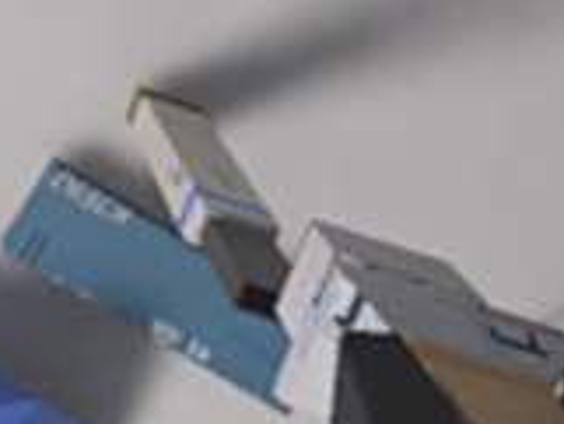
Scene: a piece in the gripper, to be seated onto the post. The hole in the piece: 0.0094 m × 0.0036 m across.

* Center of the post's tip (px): (277, 309)
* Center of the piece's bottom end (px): (363, 287)
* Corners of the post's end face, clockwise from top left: (249, 292), (310, 313), (304, 326), (244, 305)
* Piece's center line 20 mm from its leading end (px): (407, 345)
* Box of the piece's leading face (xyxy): [272, 217, 454, 355]
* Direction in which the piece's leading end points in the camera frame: [0.01, -0.37, 0.93]
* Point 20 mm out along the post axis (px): (311, 368)
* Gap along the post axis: 2.4 mm
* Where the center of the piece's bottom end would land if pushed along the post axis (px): (358, 281)
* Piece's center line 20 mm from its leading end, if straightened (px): (407, 345)

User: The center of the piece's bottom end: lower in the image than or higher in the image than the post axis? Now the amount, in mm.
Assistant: 3.3 mm higher

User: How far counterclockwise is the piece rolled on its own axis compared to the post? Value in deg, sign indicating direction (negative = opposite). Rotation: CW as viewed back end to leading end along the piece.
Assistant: 1
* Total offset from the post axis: 9.5 mm
